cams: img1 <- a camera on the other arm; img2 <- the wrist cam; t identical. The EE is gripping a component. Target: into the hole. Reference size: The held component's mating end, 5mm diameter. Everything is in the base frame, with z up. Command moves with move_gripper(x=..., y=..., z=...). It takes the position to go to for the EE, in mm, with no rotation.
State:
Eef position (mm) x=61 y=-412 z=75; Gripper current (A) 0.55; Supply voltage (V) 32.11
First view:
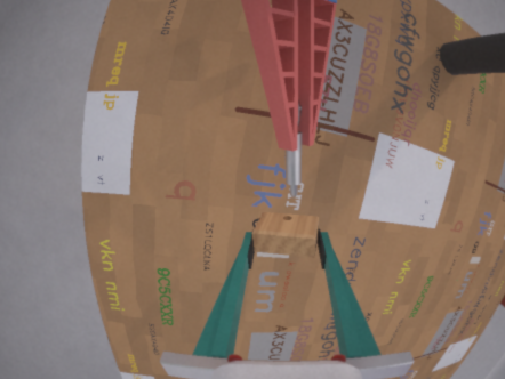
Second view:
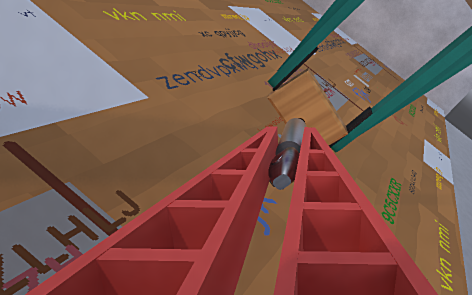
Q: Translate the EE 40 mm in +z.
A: move_gripper(x=61, y=-412, z=115)
